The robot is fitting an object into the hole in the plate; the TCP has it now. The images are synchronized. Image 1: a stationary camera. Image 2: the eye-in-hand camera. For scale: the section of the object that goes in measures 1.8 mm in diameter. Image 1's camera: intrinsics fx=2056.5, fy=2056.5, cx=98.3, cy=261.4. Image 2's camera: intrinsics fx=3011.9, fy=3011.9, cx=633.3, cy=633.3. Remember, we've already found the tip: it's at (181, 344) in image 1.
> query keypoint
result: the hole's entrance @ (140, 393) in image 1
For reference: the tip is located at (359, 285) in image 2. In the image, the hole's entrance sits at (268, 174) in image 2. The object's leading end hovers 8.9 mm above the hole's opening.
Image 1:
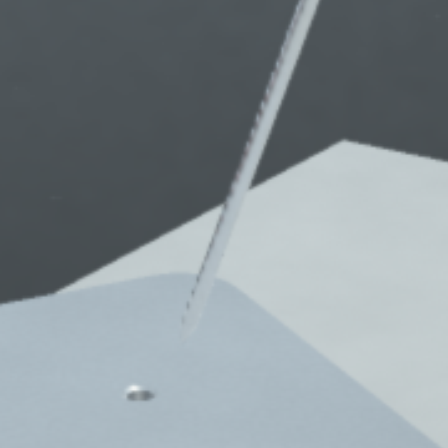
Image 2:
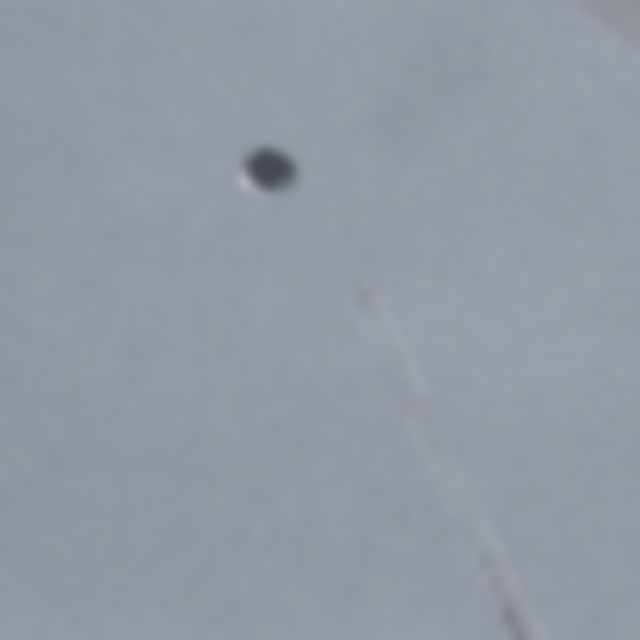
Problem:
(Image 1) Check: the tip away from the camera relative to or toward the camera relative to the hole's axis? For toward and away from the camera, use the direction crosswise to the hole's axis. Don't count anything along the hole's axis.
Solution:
toward
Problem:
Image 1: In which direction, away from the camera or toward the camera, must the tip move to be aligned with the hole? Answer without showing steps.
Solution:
away
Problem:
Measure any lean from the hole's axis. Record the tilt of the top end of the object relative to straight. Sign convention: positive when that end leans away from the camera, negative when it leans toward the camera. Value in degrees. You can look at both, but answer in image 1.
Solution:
-9°
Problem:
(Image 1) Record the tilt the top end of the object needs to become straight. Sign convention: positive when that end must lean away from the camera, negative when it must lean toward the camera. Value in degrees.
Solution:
9°
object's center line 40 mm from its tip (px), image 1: (297, 32)
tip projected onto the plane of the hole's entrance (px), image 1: (182, 415)
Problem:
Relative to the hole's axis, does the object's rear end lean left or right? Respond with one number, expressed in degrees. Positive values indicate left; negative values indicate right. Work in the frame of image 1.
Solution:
-18
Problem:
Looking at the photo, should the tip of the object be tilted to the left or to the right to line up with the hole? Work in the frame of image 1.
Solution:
To the right.
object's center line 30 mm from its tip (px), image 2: (485, 551)
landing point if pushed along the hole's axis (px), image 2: (370, 213)
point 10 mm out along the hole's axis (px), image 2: (251, 254)
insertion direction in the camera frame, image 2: [0.02, -0.65, 0.76]
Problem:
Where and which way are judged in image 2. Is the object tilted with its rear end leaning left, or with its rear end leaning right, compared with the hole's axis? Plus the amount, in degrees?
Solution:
right, 19°
